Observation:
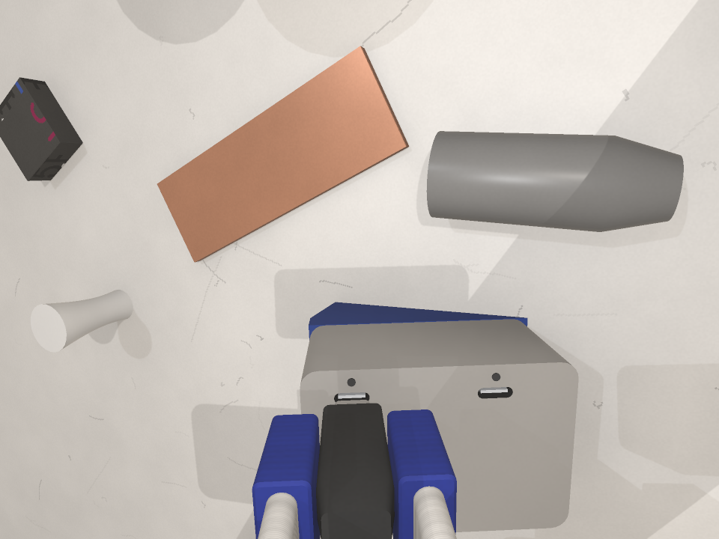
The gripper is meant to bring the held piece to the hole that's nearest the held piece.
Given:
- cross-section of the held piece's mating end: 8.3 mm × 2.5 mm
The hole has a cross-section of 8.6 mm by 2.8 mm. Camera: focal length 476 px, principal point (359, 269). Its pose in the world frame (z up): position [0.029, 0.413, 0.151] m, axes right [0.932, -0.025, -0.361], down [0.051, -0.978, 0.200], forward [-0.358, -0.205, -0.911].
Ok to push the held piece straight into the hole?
Yes. It's lined up and straight, so slide it straight in.

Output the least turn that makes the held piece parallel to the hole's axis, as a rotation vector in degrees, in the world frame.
[0, 0, 0]

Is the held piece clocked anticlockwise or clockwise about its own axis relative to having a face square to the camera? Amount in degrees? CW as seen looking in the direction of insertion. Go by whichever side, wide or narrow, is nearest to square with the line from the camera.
0 degrees

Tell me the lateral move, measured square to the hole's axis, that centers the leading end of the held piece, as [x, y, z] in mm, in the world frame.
[0.0, 0.0, 0.0]

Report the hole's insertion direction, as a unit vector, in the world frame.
[-0.39, 0.00, -0.92]

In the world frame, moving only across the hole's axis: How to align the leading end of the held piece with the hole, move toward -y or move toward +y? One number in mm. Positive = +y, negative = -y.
0
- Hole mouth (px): (351, 398)
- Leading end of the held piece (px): (352, 404)
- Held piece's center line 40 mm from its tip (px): (356, 530)
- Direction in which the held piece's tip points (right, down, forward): [-0.03, -0.20, 0.98]
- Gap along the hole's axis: 3 mm
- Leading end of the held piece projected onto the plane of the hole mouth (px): (352, 398)
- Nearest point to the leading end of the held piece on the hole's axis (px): (352, 404)
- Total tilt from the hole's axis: 0 degrees
